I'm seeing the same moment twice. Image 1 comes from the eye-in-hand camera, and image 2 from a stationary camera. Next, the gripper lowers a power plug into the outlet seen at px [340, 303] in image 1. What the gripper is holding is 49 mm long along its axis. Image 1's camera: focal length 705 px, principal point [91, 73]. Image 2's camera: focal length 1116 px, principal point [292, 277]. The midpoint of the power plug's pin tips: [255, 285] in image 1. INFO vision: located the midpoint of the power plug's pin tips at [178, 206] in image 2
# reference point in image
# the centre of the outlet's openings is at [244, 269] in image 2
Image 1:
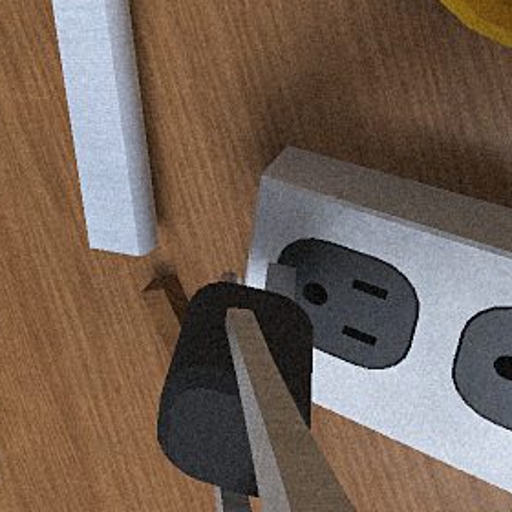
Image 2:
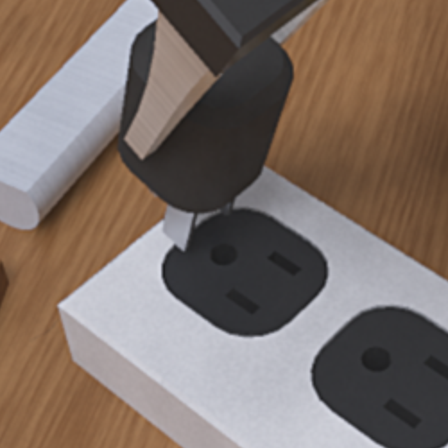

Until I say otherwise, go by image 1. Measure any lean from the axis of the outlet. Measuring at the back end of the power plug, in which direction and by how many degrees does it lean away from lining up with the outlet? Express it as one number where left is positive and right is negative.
-14°
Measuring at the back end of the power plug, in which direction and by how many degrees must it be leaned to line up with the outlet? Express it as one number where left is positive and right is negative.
+14°
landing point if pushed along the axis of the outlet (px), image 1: [263, 273]
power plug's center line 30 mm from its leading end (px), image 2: [199, 118]
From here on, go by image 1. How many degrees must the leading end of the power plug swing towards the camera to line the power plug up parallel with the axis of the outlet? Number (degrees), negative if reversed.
6
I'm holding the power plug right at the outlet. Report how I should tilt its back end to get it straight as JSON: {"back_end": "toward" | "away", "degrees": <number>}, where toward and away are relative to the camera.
{"back_end": "away", "degrees": 6}
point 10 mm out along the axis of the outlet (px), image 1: [329, 328]
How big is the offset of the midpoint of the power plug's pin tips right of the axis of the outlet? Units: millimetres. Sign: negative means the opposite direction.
-17.6
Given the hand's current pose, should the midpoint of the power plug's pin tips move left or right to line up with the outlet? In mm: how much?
right, 17.6 mm
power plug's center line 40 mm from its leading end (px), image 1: [234, 407]
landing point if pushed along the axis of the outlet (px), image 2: [181, 224]
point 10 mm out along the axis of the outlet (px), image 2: [243, 237]
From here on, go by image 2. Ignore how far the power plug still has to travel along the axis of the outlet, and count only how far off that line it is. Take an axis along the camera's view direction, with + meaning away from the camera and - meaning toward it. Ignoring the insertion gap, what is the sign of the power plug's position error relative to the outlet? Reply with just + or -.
+
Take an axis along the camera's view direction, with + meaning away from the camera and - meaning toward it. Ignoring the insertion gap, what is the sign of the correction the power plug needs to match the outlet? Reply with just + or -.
-
